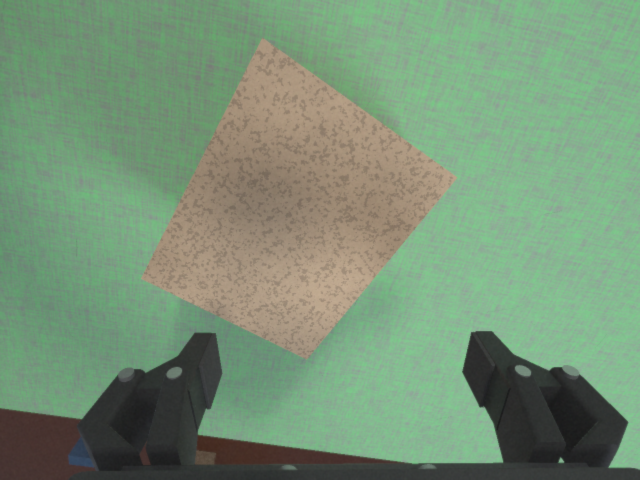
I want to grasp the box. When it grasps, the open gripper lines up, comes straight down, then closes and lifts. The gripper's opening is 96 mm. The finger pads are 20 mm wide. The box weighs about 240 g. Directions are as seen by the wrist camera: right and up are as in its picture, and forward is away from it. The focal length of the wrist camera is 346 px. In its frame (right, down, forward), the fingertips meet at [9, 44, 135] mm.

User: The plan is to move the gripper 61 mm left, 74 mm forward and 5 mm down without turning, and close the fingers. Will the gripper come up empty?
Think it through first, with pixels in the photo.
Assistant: Open fingertips: [153, 321] and [312, 320]
Their height above the table: 58 mm
Way in: a finger hits the box at [312, 336].
Answer: Yes
